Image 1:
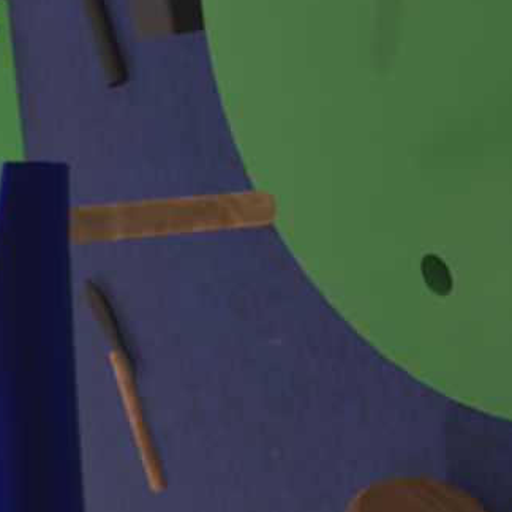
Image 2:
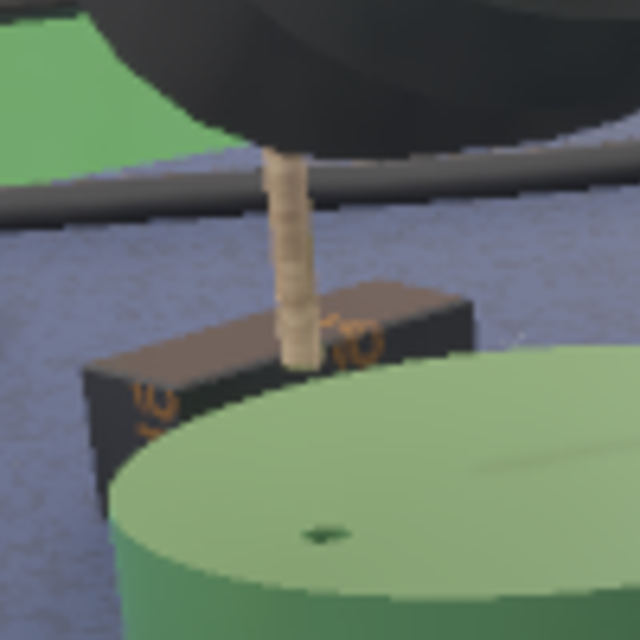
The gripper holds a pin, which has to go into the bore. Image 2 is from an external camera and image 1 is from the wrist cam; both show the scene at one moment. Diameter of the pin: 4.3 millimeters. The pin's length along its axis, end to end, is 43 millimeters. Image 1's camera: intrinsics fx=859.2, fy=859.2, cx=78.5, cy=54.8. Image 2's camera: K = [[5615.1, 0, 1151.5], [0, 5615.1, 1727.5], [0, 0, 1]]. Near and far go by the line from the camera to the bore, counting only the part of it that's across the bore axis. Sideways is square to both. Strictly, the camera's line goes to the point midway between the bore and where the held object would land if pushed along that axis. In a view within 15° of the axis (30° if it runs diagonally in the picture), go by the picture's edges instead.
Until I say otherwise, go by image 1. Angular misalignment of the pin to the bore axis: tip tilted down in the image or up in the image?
Down

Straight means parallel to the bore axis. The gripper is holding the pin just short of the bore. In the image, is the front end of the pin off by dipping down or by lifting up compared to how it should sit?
down

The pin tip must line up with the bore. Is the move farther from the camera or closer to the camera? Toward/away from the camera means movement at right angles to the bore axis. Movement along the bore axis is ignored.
Closer

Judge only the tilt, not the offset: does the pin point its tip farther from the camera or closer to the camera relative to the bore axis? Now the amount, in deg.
Closer, 4.0°
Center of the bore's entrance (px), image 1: (436, 274)
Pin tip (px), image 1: (270, 206)
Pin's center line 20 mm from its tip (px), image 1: (120, 220)
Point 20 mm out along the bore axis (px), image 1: (296, 321)
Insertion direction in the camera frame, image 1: [0.92, -0.18, 0.34]
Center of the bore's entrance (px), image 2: (326, 535)
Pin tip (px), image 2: (303, 368)
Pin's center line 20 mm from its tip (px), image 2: (286, 174)
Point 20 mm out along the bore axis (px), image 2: (304, 346)
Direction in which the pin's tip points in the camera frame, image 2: [0.04, 0.95, 0.32]
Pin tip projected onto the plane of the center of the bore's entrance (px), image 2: (317, 492)
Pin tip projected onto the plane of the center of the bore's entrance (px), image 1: (356, 183)
